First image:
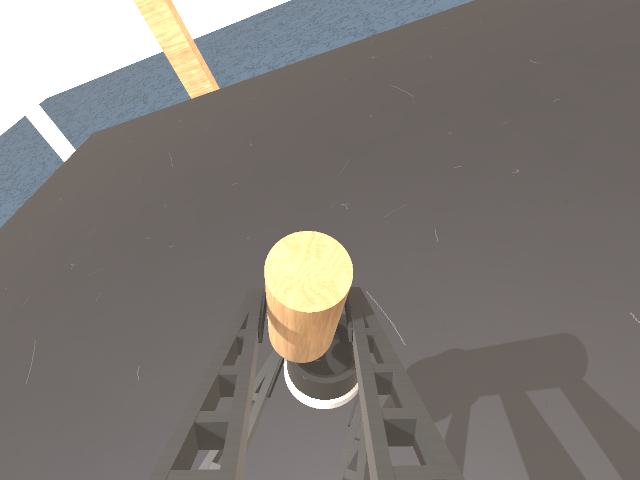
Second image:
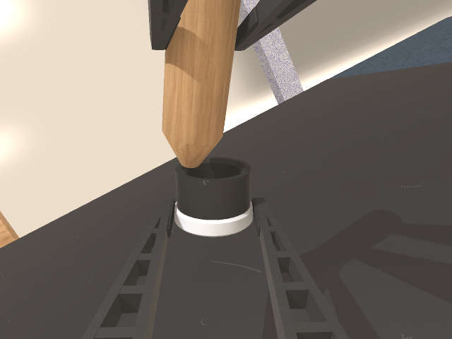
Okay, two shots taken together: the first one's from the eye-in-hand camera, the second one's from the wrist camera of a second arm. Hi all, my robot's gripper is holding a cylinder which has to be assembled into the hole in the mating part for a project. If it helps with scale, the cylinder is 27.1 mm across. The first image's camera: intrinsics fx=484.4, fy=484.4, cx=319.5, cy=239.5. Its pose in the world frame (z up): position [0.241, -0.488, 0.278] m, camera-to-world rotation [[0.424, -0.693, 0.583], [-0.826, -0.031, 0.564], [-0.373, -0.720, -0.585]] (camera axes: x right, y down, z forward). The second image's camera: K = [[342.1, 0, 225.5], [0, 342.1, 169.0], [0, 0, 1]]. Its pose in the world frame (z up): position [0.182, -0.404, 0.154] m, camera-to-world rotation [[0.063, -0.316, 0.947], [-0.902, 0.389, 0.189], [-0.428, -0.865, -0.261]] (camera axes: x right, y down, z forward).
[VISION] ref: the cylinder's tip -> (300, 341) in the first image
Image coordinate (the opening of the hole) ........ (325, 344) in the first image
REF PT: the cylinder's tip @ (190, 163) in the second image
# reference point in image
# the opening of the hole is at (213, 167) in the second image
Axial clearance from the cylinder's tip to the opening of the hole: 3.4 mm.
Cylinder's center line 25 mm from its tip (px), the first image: (302, 323)
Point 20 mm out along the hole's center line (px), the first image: (327, 322)
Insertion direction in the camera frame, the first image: [-0.02, 0.64, 0.77]
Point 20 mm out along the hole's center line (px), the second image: (213, 126)
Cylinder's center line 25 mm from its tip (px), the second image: (194, 112)
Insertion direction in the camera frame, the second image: [0.00, 0.95, 0.32]
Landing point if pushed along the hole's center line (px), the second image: (190, 170)
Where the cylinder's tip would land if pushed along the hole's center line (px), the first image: (300, 344)
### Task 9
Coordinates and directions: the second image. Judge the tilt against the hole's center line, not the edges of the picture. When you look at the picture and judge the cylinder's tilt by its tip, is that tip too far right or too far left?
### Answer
The tip is too far left.
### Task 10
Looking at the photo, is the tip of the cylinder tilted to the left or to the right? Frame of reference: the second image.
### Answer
To the left.
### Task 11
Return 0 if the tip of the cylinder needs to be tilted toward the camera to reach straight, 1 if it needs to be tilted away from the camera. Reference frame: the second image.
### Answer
0
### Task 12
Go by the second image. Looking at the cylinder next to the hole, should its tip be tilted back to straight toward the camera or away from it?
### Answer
Its tip should be tilted back toward the camera.
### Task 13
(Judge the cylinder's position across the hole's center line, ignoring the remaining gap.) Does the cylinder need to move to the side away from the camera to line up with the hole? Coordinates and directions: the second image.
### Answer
Yes
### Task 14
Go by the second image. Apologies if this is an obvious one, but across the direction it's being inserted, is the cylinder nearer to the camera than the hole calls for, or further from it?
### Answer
nearer
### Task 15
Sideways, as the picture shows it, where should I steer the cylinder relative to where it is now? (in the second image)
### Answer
Further right
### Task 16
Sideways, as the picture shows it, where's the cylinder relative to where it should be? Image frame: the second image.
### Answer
Too far left
